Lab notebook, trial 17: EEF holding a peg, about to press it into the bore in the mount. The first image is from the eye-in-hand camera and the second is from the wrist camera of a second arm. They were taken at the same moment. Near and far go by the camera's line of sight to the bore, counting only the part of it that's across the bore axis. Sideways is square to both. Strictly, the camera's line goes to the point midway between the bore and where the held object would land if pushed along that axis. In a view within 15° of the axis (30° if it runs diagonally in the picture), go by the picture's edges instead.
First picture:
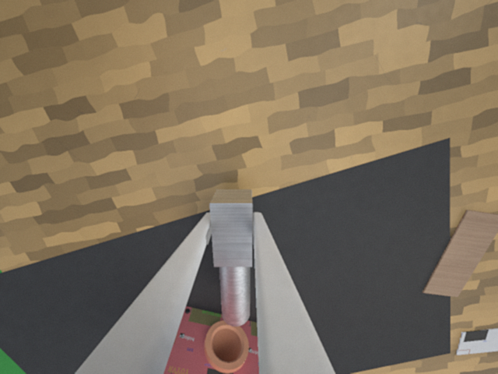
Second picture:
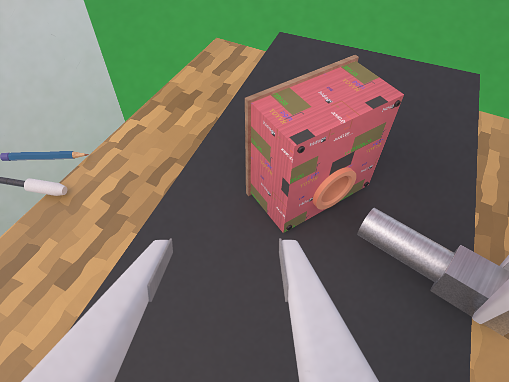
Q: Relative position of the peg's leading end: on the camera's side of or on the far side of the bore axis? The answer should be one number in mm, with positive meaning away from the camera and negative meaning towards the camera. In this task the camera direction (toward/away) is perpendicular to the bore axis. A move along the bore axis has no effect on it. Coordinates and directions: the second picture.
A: 4
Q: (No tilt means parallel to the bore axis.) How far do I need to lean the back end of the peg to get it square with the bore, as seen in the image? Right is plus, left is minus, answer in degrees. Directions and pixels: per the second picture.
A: -15°
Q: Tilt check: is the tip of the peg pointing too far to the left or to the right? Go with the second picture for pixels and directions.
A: left
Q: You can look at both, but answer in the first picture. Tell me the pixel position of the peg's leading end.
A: (236, 312)
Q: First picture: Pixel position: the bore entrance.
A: (227, 342)
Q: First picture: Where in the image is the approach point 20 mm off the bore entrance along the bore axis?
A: (233, 328)
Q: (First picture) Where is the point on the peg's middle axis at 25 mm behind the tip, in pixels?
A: (235, 292)
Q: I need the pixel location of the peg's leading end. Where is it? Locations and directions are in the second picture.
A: (366, 221)
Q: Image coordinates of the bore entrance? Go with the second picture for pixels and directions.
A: (336, 190)
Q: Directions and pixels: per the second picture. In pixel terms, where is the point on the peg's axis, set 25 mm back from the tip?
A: (394, 238)
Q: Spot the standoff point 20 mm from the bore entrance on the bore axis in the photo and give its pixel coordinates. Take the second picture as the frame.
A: (352, 207)
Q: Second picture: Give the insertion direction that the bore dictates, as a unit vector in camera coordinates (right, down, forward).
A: [-0.54, -0.66, 0.52]
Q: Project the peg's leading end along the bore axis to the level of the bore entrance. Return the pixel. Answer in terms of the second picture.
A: (337, 192)
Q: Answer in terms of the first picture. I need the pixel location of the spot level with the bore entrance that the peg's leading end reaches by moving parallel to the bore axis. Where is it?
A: (226, 338)
